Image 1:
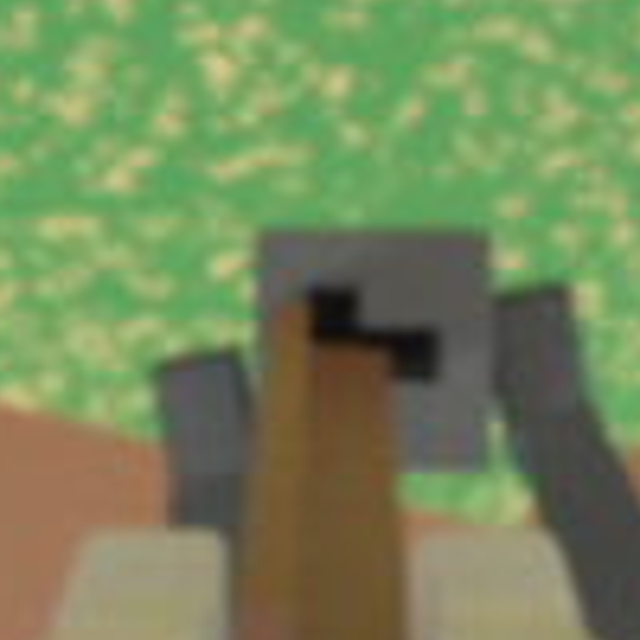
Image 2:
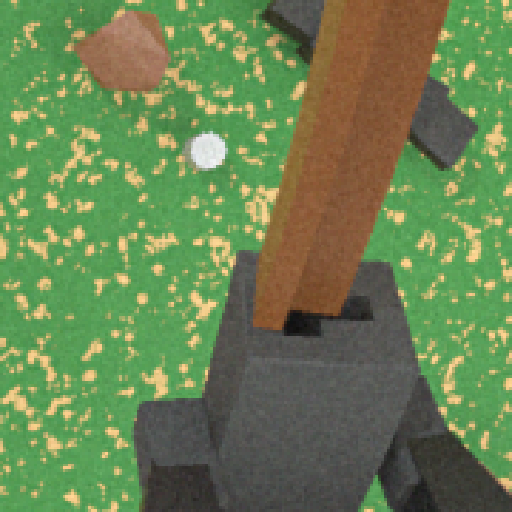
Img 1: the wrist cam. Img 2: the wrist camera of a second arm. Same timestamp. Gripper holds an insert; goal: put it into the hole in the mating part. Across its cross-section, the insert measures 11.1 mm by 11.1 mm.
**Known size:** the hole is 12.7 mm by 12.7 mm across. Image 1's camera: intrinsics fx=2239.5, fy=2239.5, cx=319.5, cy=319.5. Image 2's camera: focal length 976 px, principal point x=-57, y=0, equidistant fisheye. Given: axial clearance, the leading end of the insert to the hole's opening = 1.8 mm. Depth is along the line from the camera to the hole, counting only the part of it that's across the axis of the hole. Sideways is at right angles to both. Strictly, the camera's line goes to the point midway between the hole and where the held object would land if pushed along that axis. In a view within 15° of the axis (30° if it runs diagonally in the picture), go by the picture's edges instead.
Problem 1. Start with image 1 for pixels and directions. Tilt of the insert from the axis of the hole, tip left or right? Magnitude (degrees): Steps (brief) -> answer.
Tip at x=324, y=367
50 mm back along its center line: x=323, y=547
If it were straight, that would be at x=326, y=418
The difference has a component of 2.7 px left
At about 14.2 px/mm, that's 2.7 / 14.2 = 0.2 mm
Its back end leans asin(0.2 / 50) = 0° that way
=> 0 degrees

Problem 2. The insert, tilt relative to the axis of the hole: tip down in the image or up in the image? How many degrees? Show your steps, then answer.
Tip at x=324, y=367
50 mm back along its center line: x=323, y=547
If it were straight, that would be at x=326, y=418
The difference has a component of 130.7 px down in the image
At about 14.13 px/mm, that's 130.7 / 14.13 = 9.2 mm
Its back end leans asin(9.2 / 50) = 11° that way, so its tip points up in the image
=> Up, 11 degrees

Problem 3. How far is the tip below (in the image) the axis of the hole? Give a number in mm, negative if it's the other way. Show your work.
Tip at x=324, y=367, hole at x=372, y=353
Gap along the axis ≈ 1.8 mm
Pushed straight in, it lands at x=324, y=365
Its miss has a component of 12.1 px down in the image
Scale that way ≈ 10.71 px/mm
Offset = 12.1 / 10.71 = 1.1 mm
=> 1.1

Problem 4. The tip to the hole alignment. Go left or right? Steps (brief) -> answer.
Tip at x=324, y=367, hole at x=372, y=353
Gap along the axis ≈ 1.8 mm
Pushed straight in, it lands at x=324, y=365
Its miss has a component of 47.7 px left
Scale that way ≈ 10.73 px/mm
Offset = 47.7 / 10.73 = 4.4 mm
=> Right
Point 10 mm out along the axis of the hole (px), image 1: x=374, y=361
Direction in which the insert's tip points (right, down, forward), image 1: [0.00, -0.24, 0.97]
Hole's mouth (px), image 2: x=325, y=306
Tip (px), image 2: x=297, y=298
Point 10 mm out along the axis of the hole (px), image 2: x=344, y=244
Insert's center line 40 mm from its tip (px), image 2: x=378, y=44
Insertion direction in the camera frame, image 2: [-0.02, 0.92, 0.39]
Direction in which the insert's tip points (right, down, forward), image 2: [0.02, 0.84, 0.55]
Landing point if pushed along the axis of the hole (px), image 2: x=294, y=309
